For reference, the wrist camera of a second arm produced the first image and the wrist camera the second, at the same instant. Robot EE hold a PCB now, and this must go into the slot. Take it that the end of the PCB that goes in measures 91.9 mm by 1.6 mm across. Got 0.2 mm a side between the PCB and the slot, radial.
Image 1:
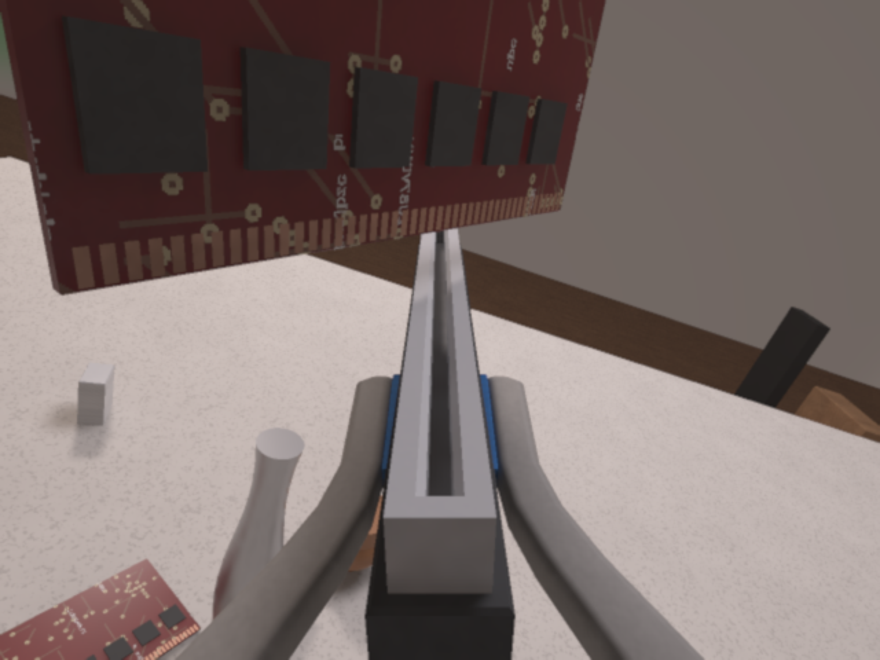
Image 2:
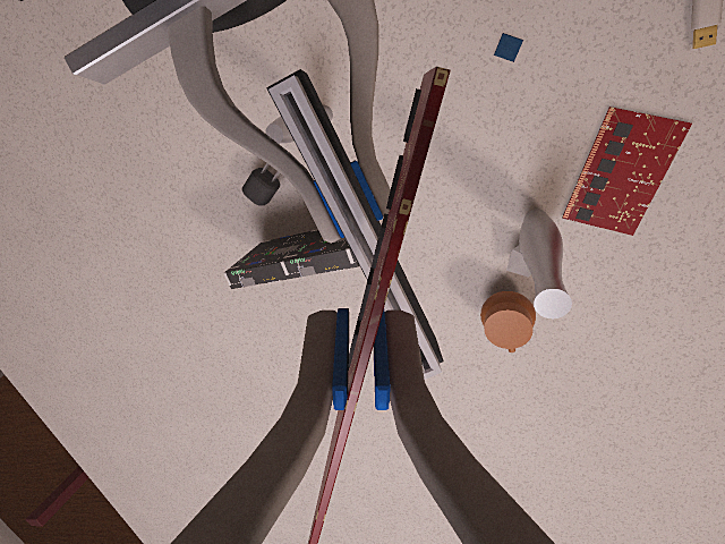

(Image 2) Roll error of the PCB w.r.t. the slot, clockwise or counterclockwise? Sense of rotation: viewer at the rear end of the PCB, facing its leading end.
clockwise
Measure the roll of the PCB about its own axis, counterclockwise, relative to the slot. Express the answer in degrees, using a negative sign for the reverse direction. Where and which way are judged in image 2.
-39
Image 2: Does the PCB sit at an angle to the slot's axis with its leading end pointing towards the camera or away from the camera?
towards
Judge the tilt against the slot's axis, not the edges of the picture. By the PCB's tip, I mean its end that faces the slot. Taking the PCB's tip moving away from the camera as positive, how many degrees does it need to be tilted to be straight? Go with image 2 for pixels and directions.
2°
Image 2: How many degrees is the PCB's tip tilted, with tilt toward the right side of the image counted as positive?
7°
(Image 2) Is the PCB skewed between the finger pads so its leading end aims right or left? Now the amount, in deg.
right, 6°
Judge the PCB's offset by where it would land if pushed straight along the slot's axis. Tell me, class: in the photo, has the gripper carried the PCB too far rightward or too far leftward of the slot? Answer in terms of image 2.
It has carried it too far rightward.
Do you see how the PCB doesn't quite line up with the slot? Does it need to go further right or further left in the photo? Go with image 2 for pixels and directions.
It needs to go further left.
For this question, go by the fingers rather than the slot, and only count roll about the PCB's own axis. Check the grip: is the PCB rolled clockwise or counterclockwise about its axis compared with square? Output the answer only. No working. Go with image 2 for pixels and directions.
clockwise
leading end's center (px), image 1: (416, 233)
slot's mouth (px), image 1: (440, 281)
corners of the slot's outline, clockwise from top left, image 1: (435, 220), (444, 220), (453, 472), (426, 472)
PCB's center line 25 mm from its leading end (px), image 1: (436, 44)
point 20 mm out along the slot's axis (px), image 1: (440, 142)
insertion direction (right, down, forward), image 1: [0.00, 0.91, 0.40]
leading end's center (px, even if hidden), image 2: (380, 255)
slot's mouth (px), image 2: (365, 248)
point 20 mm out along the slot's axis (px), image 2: (366, 273)
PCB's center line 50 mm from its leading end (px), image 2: (359, 365)
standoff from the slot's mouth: 7 mm
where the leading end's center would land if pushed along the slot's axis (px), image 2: (379, 247)
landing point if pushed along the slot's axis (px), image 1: (417, 278)
